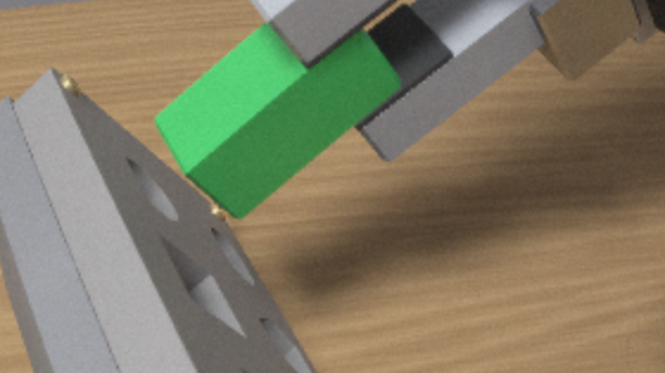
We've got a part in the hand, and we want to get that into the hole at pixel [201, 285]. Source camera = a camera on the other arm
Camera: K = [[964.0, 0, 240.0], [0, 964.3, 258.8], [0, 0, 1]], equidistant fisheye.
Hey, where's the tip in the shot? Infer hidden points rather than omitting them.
(194, 171)
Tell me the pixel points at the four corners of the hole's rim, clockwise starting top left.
(156, 232), (211, 273), (246, 338), (191, 298)
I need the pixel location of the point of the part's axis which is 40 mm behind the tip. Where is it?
(345, 44)
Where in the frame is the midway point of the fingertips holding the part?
(311, 71)
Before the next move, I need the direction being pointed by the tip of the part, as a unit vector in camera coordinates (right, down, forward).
[-0.76, 0.63, 0.18]
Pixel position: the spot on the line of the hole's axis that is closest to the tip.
(251, 244)
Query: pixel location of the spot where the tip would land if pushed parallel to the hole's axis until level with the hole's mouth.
(146, 212)
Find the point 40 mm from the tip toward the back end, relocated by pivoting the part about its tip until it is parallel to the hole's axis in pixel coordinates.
(345, 44)
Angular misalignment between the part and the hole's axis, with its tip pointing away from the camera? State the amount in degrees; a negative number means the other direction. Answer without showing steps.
0
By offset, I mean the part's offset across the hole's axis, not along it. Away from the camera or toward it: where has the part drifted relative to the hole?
Away from it
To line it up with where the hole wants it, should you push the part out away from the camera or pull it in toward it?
Pull in
